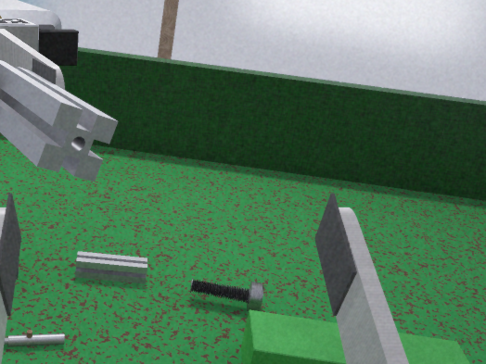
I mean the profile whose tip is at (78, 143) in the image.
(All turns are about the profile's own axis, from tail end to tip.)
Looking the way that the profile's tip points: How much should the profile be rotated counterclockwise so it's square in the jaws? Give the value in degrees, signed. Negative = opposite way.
-20
